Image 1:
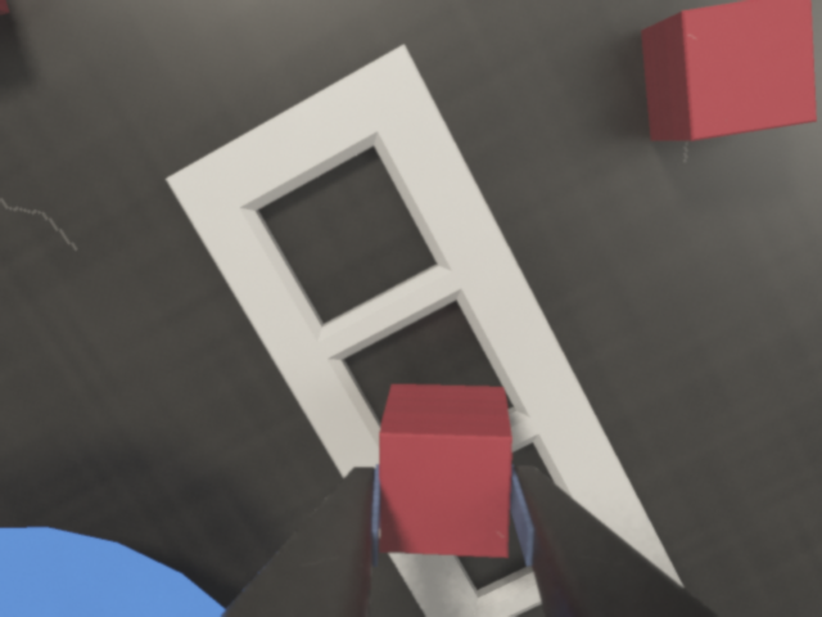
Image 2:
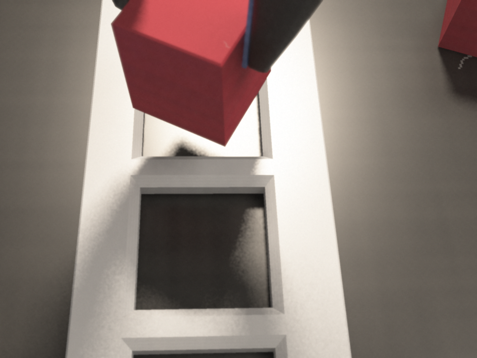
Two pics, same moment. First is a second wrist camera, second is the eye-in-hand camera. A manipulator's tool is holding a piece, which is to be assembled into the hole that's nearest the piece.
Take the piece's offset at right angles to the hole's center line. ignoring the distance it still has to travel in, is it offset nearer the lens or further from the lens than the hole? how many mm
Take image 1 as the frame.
further from the lens, 6.1 mm
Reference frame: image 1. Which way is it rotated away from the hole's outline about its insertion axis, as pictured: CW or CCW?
CW
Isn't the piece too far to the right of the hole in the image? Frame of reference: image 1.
Yes
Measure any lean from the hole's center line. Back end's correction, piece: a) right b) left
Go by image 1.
a
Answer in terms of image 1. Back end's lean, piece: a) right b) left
b
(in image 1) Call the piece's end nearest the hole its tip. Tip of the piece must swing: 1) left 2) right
1
